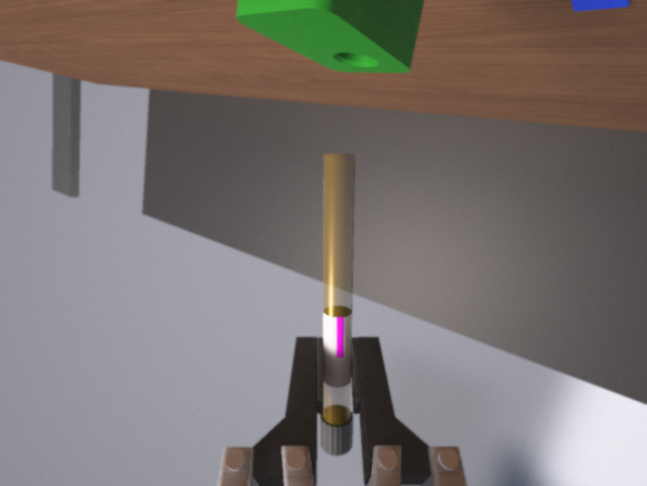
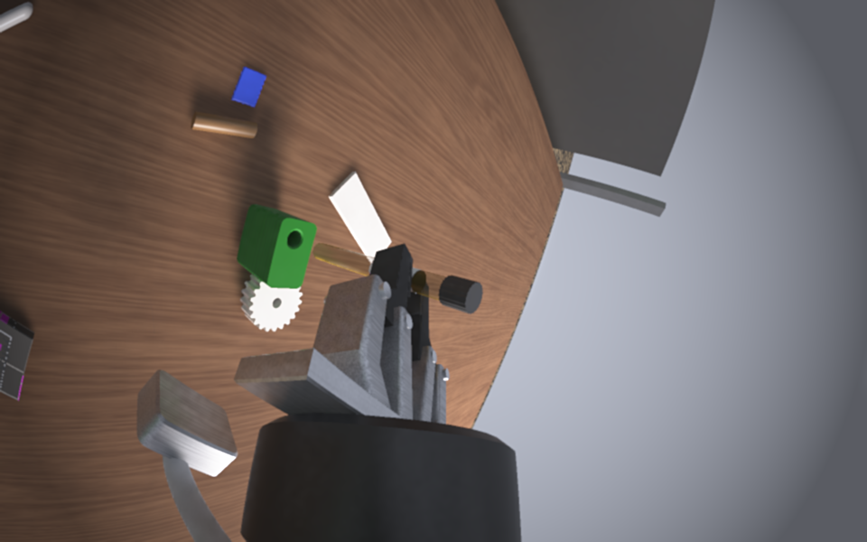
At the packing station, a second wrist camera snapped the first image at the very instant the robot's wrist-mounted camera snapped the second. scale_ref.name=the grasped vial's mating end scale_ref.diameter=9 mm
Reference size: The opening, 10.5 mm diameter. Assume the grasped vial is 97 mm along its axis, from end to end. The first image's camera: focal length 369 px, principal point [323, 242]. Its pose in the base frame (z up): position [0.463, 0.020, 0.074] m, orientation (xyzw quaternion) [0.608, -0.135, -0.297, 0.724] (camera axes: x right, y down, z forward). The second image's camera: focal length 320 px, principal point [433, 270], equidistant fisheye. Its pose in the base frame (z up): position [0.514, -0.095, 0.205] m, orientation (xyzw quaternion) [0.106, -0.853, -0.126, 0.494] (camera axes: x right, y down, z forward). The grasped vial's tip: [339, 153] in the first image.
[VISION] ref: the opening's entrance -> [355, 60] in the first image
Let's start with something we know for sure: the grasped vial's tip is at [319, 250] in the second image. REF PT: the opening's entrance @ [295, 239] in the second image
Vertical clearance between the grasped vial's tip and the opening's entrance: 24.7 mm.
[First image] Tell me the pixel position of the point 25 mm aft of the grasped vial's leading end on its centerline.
[338, 240]

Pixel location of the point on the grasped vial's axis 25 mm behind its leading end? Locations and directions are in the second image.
[346, 259]

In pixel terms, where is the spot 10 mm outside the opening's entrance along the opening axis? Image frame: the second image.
[304, 243]

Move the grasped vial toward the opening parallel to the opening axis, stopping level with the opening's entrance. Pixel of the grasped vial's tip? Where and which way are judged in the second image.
[295, 239]

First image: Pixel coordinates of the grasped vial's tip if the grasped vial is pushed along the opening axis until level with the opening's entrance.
[355, 60]

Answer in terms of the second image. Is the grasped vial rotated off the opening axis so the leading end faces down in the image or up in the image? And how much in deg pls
4° down

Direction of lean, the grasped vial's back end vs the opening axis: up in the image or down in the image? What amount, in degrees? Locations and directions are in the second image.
4° up

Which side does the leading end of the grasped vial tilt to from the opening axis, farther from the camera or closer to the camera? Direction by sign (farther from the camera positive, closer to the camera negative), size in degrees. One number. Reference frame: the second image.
+9

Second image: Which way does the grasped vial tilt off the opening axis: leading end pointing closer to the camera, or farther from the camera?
Farther
